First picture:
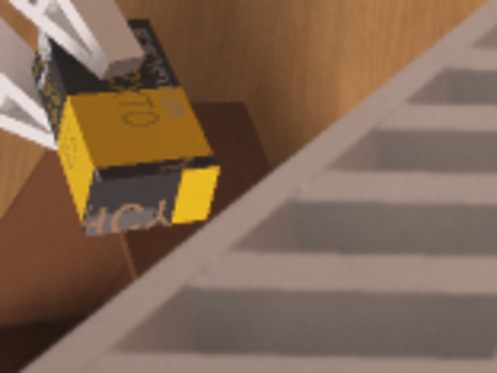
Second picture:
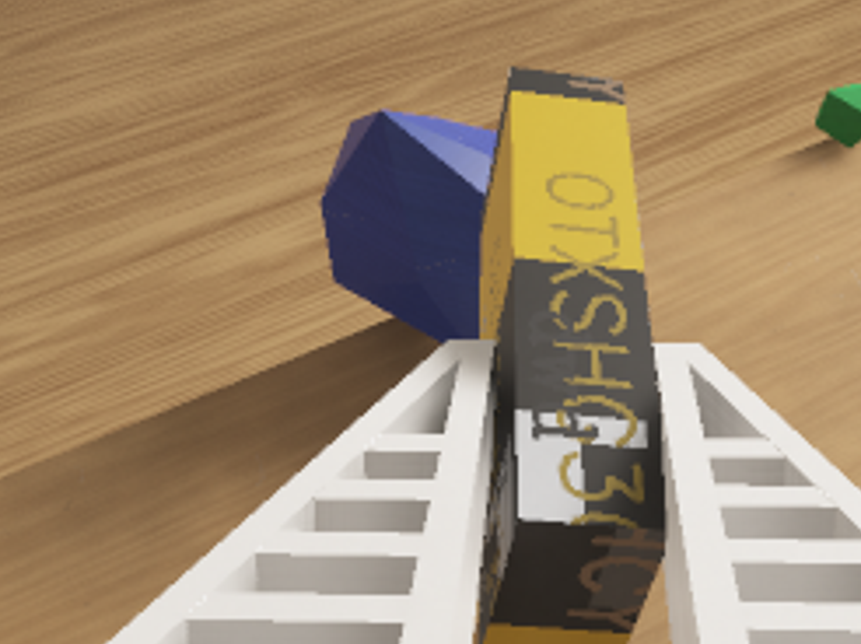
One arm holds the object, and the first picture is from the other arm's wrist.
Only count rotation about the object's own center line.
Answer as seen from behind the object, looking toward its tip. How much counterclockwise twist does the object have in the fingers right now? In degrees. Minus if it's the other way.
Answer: -10
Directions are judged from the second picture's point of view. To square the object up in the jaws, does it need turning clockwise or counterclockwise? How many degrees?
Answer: counterclockwise, 10 degrees
